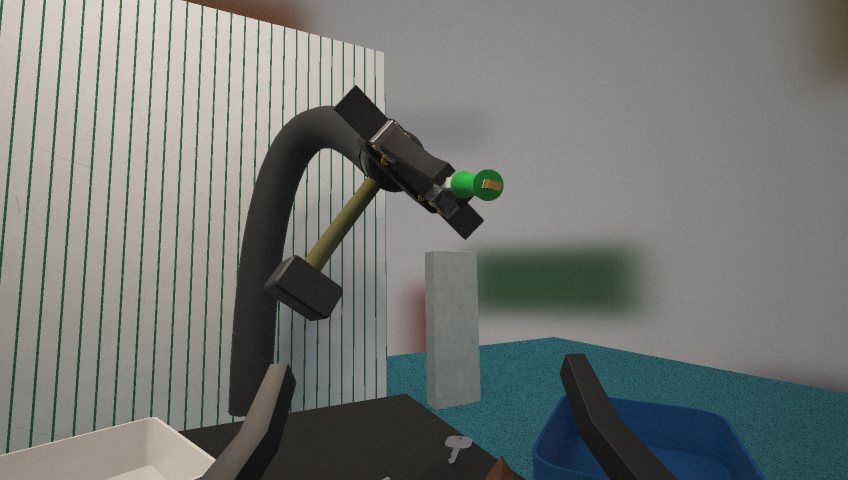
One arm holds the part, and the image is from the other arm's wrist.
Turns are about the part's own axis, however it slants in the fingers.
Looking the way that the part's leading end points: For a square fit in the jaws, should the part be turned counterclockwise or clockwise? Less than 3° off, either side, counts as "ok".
counterclockwise
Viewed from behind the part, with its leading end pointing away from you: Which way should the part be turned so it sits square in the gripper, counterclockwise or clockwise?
counterclockwise
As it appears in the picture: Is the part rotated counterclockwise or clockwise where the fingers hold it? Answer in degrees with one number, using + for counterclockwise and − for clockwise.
31
